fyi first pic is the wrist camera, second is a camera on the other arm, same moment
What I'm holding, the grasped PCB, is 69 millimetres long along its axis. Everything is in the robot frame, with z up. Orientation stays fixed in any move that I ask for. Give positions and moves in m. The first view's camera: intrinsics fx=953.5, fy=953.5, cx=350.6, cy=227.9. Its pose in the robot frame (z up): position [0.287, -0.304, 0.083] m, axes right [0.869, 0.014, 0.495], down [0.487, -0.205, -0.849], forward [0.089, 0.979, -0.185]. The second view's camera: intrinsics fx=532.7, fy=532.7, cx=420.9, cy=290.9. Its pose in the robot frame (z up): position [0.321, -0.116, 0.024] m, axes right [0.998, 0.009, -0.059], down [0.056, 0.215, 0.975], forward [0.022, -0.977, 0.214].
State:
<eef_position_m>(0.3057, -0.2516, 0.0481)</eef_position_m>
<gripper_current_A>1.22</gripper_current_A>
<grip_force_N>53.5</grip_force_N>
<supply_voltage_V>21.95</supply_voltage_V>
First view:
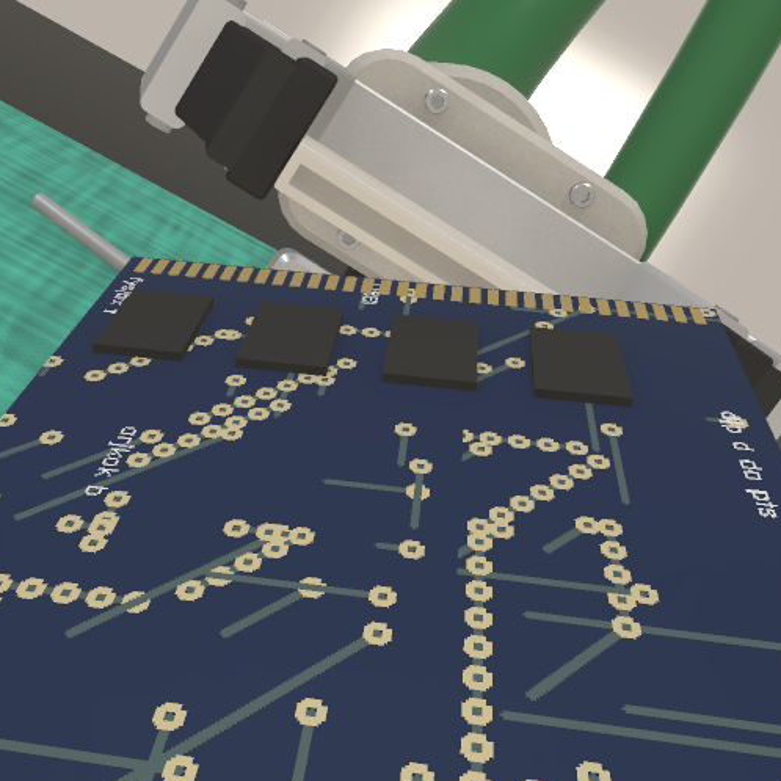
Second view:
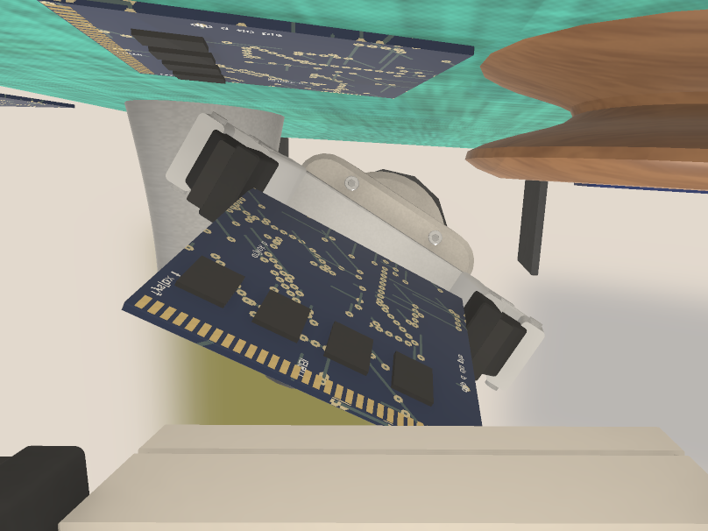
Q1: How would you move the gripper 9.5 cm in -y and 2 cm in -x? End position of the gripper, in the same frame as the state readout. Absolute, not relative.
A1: (0.2857, -0.3466, 0.0481)
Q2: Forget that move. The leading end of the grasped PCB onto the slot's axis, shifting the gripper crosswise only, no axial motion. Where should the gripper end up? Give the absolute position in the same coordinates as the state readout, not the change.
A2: (0.3214, -0.2516, 0.0494)
